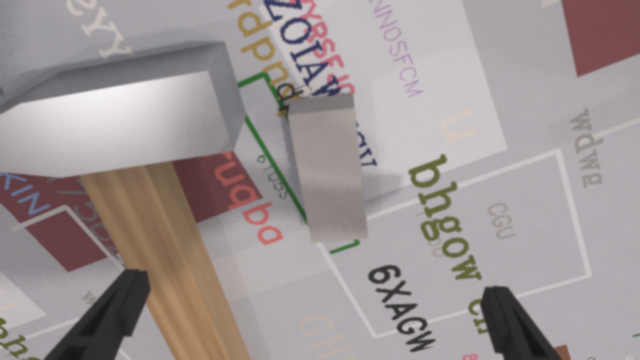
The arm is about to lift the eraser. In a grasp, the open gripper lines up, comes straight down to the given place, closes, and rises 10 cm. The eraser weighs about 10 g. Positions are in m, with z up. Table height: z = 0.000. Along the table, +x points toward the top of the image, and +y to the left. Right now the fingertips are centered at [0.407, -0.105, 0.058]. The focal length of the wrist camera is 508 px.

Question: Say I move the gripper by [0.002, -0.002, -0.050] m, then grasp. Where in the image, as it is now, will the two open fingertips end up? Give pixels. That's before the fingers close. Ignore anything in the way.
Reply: [197, 173] and [453, 185]

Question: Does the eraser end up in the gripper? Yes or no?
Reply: Yes
